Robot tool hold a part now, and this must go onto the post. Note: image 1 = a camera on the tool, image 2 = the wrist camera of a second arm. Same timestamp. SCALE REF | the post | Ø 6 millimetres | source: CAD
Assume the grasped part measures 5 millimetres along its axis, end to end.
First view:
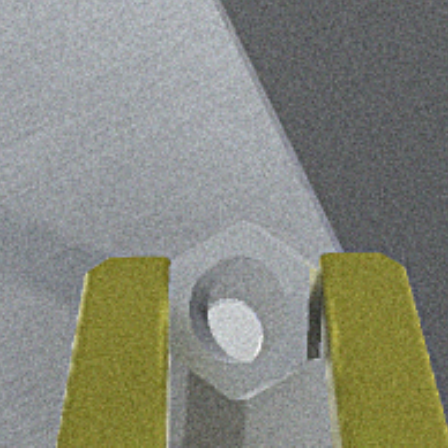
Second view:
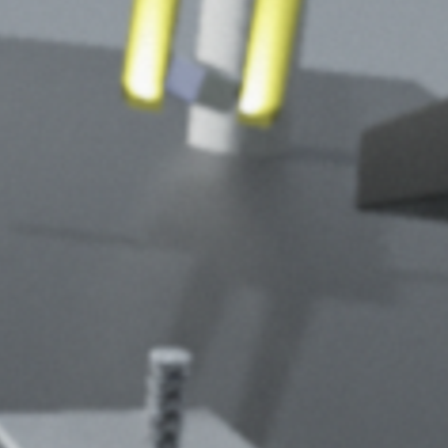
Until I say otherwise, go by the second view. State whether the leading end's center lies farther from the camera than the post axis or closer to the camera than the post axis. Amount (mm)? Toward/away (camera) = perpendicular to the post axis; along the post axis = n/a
1.7 mm closer
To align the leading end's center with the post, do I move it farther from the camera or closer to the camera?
Farther
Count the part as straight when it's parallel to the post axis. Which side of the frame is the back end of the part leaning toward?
Right
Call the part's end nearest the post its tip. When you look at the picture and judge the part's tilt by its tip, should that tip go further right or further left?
The tip should go further right.
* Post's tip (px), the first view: [229, 335]
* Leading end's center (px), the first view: [253, 309]
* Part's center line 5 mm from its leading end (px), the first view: [237, 309]
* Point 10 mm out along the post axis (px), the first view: [234, 335]
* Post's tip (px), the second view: [171, 354]
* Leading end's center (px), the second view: [197, 101]
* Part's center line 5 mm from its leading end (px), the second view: [210, 68]
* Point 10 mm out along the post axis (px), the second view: [178, 287]
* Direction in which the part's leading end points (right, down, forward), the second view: [-0.37, 0.89, 0.25]
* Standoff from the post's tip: 37.0 mm
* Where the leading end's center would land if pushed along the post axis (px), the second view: [169, 357]
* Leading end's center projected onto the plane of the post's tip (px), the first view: [231, 314]
